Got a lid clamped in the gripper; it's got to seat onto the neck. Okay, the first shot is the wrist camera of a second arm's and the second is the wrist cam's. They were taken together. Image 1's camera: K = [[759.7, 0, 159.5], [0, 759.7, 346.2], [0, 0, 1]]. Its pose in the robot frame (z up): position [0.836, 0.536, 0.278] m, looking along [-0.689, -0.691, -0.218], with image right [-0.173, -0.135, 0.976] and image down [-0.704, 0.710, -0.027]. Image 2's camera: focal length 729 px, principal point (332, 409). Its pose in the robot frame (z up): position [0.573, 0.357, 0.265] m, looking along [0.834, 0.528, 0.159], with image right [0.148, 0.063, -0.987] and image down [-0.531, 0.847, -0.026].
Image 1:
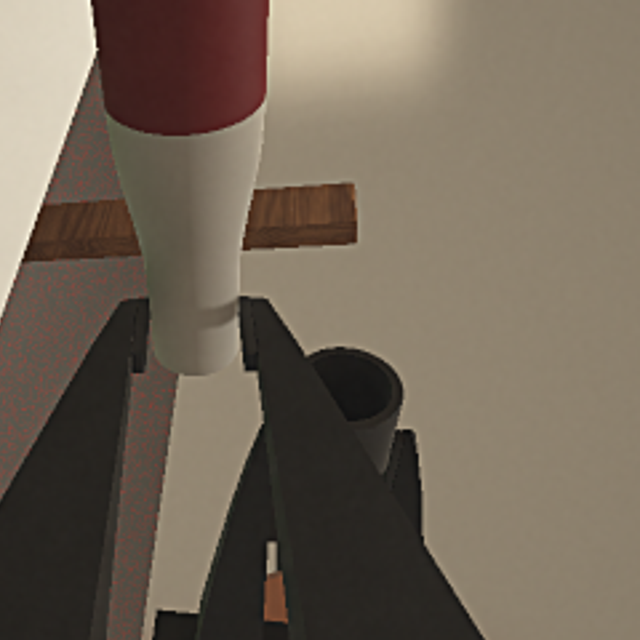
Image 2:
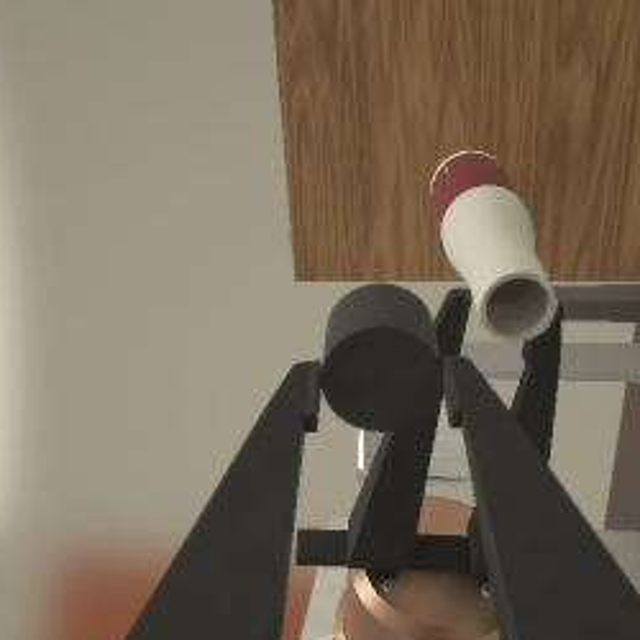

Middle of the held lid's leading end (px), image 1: (346, 386)
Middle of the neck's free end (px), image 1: (196, 346)
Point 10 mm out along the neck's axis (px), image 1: (197, 378)
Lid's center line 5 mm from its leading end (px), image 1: (343, 401)
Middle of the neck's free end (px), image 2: (518, 308)
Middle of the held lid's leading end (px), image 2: (379, 333)
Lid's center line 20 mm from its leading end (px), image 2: (381, 378)
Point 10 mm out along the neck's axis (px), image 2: (526, 327)
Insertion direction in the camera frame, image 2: [0.04, -0.53, 0.85]
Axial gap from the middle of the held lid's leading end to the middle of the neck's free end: 9.2 mm
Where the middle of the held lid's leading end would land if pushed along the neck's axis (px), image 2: (379, 315)
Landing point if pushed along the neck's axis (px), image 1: (350, 355)
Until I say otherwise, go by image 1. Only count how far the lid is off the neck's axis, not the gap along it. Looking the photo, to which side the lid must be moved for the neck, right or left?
Left
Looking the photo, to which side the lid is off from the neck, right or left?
Right
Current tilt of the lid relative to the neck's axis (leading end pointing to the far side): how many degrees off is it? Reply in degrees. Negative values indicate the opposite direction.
0
